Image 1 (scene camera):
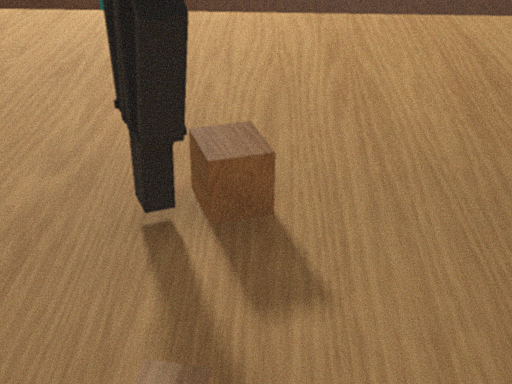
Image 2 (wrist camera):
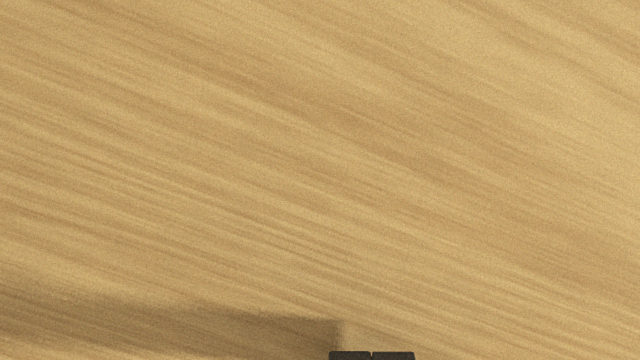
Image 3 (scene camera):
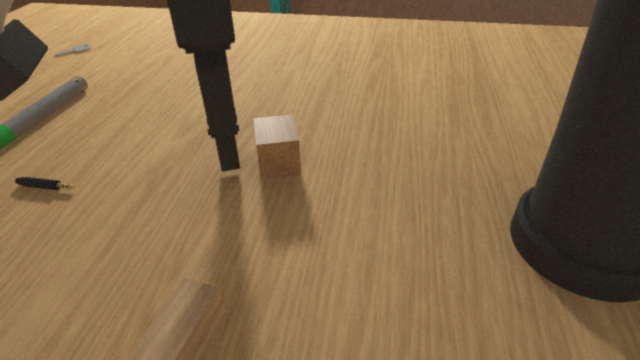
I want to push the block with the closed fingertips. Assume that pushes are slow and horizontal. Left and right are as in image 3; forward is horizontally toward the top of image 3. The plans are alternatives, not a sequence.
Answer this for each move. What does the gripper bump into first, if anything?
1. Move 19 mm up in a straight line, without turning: Nothing
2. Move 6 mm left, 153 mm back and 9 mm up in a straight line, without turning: The mallet
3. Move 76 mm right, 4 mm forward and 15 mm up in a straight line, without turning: The block
